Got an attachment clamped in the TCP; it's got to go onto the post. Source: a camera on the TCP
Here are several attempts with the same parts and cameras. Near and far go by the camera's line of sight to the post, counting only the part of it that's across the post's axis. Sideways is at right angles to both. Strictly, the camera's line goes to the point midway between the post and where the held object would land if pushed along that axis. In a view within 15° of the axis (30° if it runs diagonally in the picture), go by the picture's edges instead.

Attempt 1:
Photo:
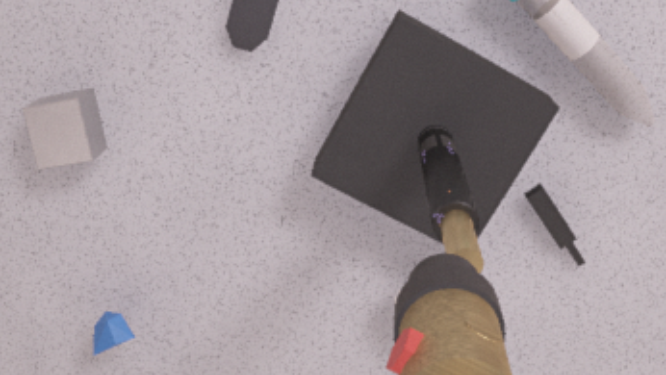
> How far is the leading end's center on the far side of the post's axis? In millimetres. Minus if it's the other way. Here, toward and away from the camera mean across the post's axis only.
-2.3

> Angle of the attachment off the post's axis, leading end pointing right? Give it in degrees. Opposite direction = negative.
1

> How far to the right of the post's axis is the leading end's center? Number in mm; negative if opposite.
-7.0
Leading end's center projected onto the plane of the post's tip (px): [439, 262]
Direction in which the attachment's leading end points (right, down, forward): [-0.02, -0.25, 0.97]

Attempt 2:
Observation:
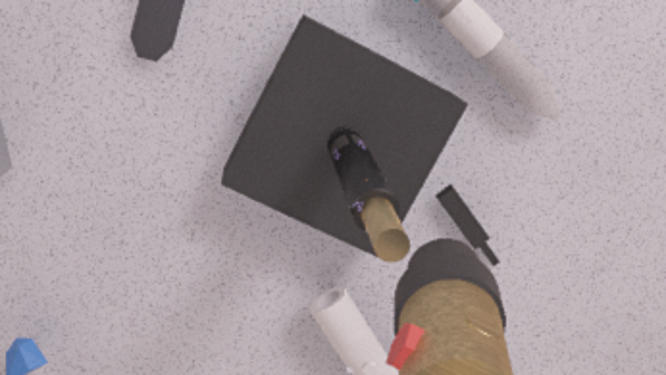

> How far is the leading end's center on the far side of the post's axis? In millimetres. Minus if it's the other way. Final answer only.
6.1

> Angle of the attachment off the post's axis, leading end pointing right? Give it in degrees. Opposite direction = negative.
10

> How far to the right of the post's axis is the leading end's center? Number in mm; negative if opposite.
8.7
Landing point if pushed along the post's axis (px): [430, 249]
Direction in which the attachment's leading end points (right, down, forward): [-0.02, -0.32, 0.95]

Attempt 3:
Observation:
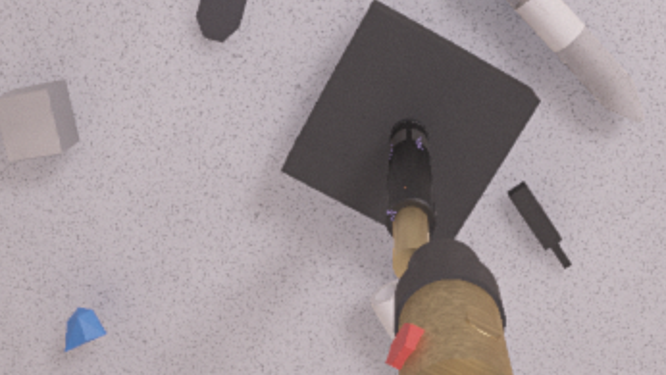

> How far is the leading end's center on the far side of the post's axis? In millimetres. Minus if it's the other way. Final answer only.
1.4

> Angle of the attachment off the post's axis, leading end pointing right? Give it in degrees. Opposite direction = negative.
0

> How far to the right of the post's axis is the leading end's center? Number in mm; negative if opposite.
8.2
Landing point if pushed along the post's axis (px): [443, 268]
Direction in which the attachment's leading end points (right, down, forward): [-0.02, -0.32, 0.95]

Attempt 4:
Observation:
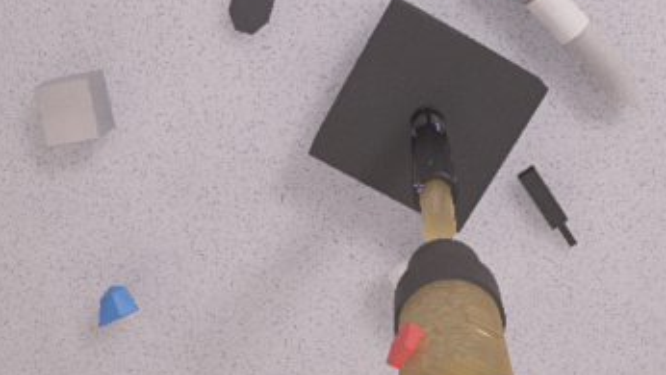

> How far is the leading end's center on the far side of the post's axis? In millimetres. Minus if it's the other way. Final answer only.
0.0

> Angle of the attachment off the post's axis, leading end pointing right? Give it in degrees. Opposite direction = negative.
0

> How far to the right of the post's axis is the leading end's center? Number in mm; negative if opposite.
0.0
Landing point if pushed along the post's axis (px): [439, 229]
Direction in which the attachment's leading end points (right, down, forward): [-0.02, -0.32, 0.95]

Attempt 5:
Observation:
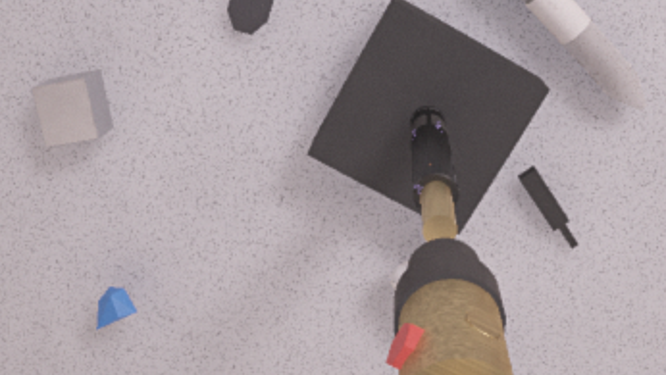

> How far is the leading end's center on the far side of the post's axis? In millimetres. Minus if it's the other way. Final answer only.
0.3

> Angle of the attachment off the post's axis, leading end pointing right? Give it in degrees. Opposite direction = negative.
0

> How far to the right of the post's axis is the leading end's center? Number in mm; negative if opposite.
-0.1
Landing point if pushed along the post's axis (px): [439, 231]
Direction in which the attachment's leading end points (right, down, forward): [-0.02, -0.32, 0.95]

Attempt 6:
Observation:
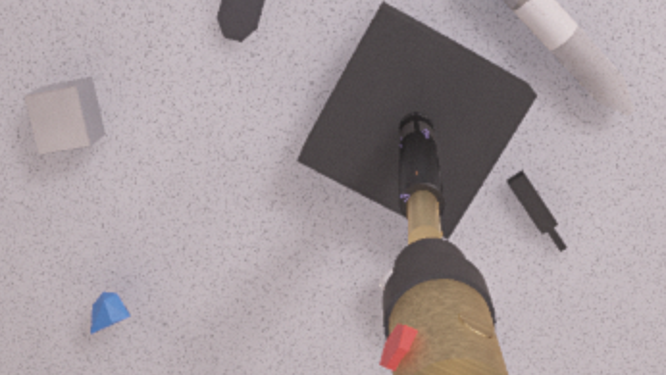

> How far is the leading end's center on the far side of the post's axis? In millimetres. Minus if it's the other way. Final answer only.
-4.0

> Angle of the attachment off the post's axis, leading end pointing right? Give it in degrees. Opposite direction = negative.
-2

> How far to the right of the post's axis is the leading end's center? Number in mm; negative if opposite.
0.7
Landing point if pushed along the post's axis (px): [426, 228]
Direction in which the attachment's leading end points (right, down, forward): [-0.07, -0.32, 0.95]

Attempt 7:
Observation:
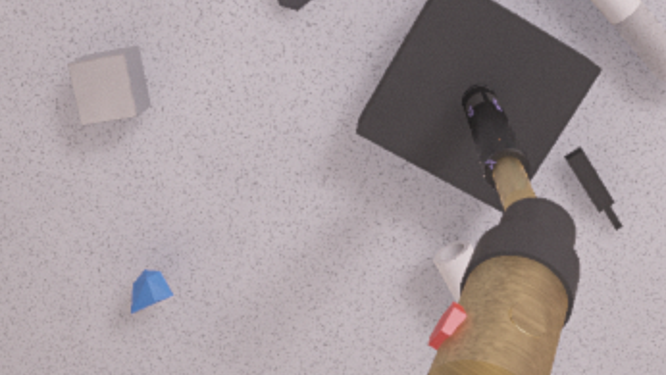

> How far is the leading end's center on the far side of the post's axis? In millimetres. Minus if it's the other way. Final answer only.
-4.4

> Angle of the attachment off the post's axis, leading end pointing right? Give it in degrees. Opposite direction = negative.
21

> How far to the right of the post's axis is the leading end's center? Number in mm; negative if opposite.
1.7
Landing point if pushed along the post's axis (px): [521, 190]
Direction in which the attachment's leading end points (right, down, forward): [0.29, -0.49, 0.82]

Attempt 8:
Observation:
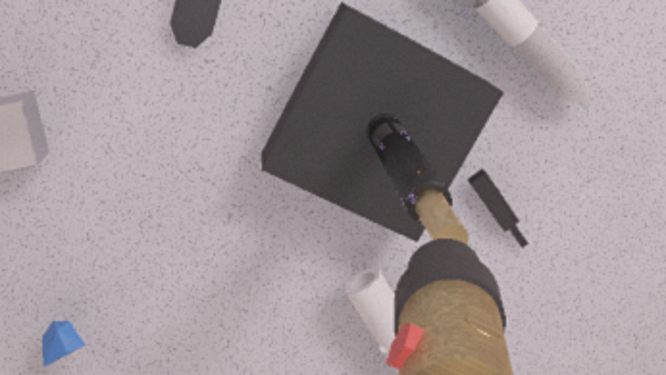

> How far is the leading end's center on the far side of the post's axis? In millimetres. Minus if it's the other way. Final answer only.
-4.4

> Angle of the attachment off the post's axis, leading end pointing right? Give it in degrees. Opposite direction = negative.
9

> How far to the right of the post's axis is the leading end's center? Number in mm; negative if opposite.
-6.2
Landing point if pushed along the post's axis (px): [425, 238]
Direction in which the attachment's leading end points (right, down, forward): [-0.02, -0.32, 0.95]
